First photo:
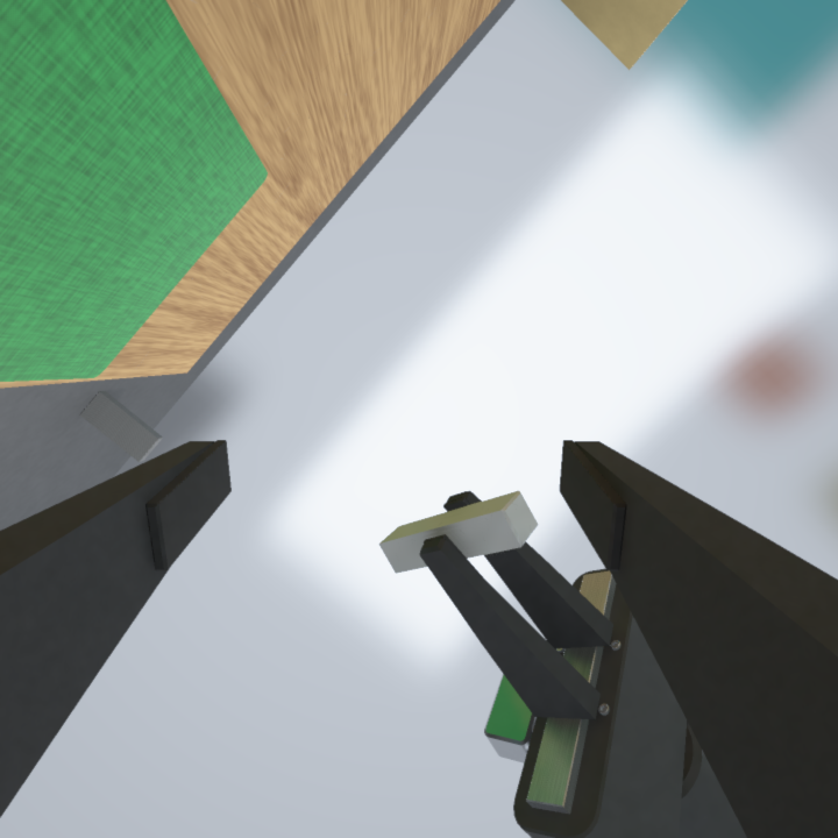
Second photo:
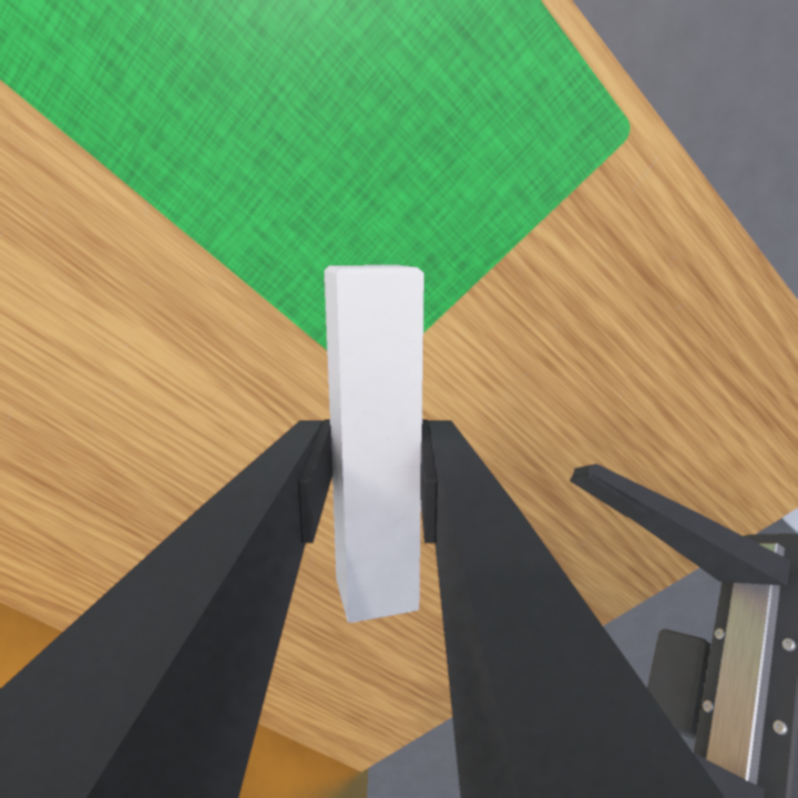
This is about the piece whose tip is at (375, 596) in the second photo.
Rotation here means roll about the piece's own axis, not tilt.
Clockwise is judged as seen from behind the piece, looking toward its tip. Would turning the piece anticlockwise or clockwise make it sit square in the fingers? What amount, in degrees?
clockwise, 15.4°
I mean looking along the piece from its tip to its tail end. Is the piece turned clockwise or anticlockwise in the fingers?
clockwise
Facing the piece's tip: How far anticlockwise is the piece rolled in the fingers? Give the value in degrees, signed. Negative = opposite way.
-15.4
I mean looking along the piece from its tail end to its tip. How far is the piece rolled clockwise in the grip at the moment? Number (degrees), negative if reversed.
-15.4
